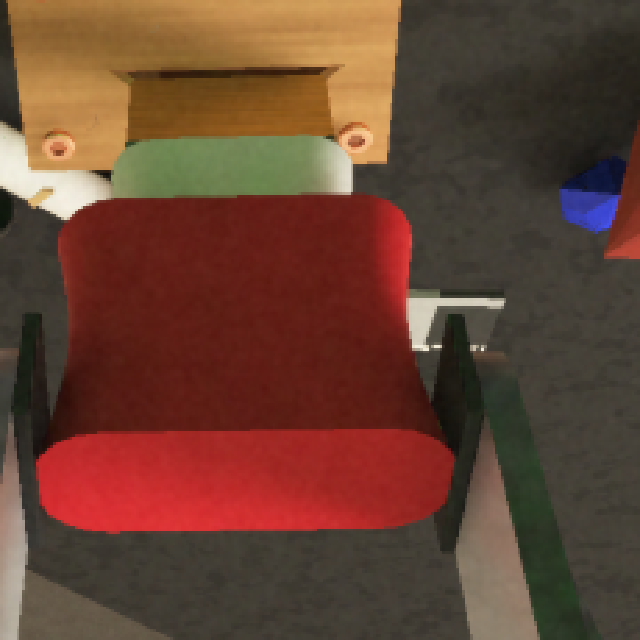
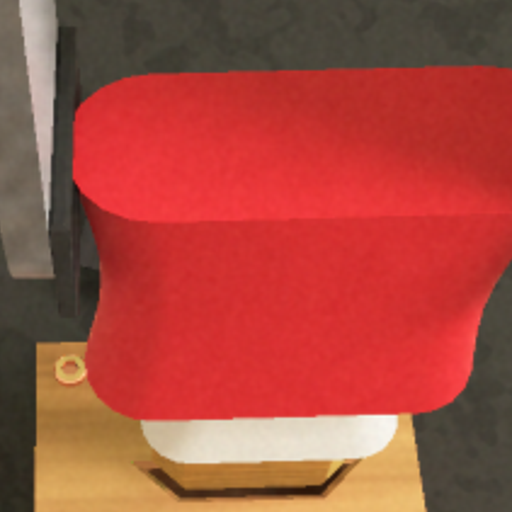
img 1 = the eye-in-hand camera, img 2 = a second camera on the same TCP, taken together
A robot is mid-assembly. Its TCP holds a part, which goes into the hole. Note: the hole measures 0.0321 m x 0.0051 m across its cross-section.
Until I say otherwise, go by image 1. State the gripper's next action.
It's lined up and straight, so guide it straight in.
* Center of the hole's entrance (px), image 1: (226, 86)
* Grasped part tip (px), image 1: (227, 88)
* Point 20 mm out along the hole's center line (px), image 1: (229, 160)
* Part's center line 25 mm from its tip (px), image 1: (231, 183)
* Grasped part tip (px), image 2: (251, 474)
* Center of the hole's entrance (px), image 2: (250, 478)
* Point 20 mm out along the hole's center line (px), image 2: (261, 425)
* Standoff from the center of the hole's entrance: 1 mm
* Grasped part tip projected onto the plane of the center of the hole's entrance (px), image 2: (251, 477)
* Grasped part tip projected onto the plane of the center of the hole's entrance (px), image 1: (227, 85)
